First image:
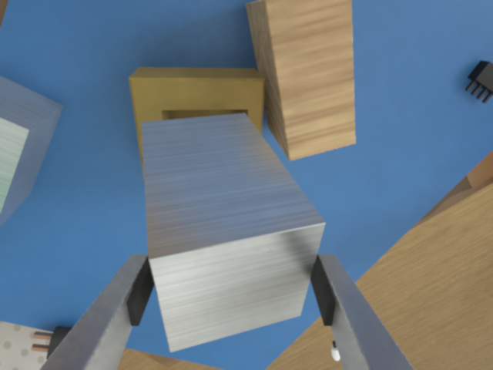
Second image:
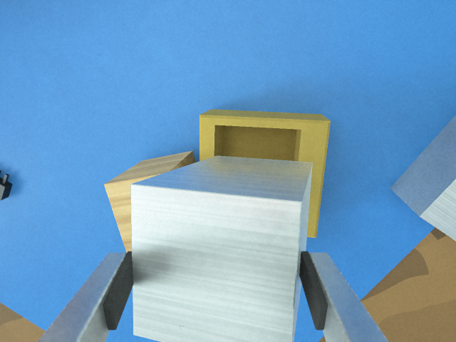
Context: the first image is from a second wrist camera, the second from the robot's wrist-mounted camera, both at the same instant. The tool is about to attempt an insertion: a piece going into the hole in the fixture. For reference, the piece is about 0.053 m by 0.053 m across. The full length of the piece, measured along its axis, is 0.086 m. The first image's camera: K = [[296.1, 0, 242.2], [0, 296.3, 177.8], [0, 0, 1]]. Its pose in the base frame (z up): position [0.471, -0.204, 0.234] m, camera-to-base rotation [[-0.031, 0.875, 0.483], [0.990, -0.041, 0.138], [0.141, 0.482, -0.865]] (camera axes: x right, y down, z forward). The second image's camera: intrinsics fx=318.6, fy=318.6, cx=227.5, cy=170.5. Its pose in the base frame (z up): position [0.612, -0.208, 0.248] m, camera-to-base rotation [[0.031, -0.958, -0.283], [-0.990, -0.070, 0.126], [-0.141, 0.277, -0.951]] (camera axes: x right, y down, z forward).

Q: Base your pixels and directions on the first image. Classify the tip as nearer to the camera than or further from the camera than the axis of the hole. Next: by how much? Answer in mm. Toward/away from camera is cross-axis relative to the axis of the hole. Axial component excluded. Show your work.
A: The first image: tip at (198, 160), hole at (206, 149)
The second image: tip at (260, 205), hole at (254, 168)
Let g be the gap along the axis, d the offset away from the first image's camera, and s the offset to the right in the first image
s ≈ -5.8 mm
In the first image it looks 6.0 mm out along the axis: 0.4 g + 0.92 d + 0.03 s = 6.0
In the second image it looks 19.5 mm out along the axis: 0.28 g - 0.95 d + 0.17 s = 19.5
Solving: g = 38.8 mm, d = -10.1 mm
Answer: nearer, 10.1 mm

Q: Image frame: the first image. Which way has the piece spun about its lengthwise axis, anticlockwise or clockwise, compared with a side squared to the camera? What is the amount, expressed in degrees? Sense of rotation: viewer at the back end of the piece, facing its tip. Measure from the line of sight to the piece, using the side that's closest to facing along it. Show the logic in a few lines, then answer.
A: Across its tip, its midline runs from (149, 167) to (243, 155)
Square to the camera, that would run from (152, 175) to (242, 147)
So it's rolled about 12° clockwise
Answer: clockwise, 12 deg

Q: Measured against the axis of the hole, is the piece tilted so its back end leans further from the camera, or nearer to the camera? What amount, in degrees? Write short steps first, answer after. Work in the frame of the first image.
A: Tip at (198, 160)
50 mm back along its center line: (217, 221)
If it were straight, that would be at (199, 212)
The difference has a component of 11.3 px further from the camera
At about 1.91 px/mm, that's 11.3 / 1.91 = 5.9 mm
Its back end leans asin(5.9 / 50) = 7° that way, so its tip points nearer to the camera
Answer: further, 7 deg

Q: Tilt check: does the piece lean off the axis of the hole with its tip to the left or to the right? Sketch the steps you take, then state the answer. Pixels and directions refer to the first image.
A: Tip at (198, 160)
50 mm back along its center line: (217, 221)
If it were straight, that would be at (199, 212)
The difference has a component of 17.7 px to the right
At about 2.37 px/mm, that's 17.7 / 2.37 = 7.5 mm
Its back end leans asin(7.5 / 50) = 9° that way, so its tip points to the left
Answer: left

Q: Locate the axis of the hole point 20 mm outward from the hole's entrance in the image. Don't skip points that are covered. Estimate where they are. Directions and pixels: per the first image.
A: (208, 161)

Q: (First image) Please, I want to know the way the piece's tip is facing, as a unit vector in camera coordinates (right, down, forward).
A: [-0.29, -0.57, 0.77]

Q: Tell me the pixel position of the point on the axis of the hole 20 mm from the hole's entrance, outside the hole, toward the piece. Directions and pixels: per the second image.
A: (253, 177)

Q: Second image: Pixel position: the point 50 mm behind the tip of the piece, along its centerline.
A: (237, 236)

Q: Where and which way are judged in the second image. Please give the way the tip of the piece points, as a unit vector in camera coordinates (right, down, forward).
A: [0.29, -0.15, 0.95]

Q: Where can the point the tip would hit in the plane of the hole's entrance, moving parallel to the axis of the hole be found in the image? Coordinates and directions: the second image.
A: (263, 183)

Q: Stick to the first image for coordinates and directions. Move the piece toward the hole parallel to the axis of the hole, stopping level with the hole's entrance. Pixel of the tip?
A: (197, 136)
